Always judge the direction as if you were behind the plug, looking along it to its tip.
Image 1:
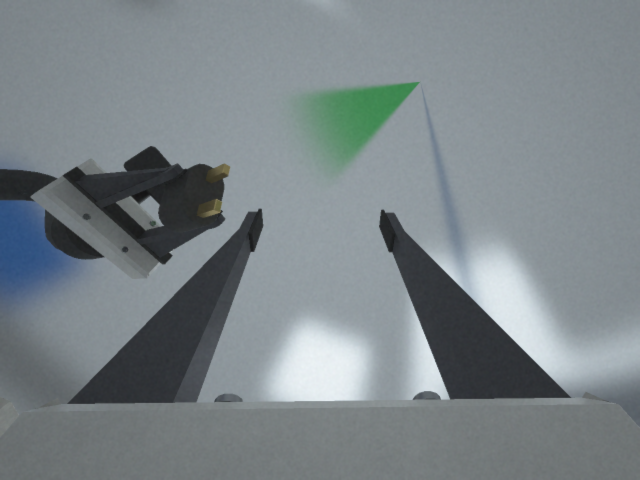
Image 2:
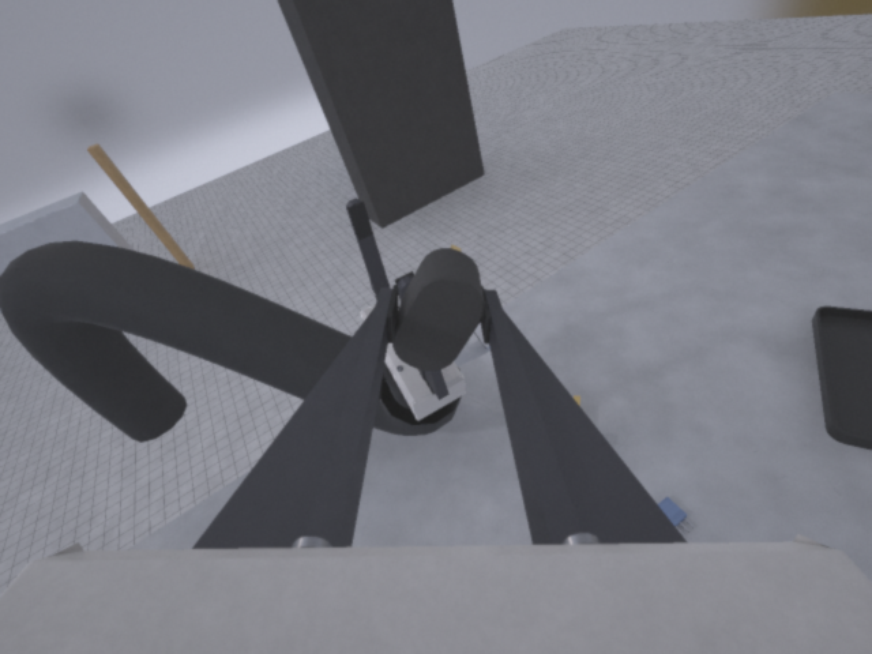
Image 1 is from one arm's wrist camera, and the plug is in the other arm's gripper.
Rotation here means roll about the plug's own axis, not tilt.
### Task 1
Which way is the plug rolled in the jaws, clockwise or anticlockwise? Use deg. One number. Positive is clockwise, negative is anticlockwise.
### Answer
27
